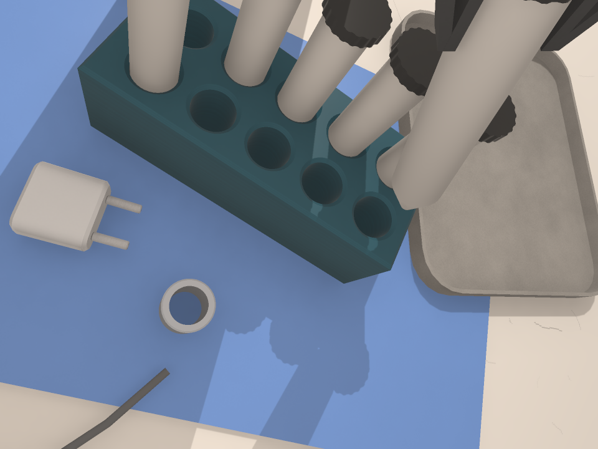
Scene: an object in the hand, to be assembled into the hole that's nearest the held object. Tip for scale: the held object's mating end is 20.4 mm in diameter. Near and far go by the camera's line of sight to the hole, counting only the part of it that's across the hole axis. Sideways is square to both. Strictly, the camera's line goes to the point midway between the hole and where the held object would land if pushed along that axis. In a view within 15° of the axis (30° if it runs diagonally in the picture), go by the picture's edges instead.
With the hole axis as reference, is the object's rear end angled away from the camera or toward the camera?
toward
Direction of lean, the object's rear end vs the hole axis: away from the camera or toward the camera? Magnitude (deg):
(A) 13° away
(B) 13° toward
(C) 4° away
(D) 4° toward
B
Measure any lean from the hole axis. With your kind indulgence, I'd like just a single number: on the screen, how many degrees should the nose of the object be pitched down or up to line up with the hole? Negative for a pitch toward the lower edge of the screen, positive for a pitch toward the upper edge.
+17°
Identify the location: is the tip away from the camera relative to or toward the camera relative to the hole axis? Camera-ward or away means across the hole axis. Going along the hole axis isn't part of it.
away
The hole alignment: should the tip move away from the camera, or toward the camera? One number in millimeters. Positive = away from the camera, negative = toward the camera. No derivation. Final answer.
-2.2
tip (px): [406, 204]
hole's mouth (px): [374, 215]
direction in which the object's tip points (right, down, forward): [0.00, 0.41, 0.91]
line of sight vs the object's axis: 30°
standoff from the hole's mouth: 21.7 mm
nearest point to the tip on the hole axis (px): [400, 202]
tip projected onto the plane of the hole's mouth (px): [380, 218]
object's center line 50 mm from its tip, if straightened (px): [494, 159]
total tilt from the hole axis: 21°
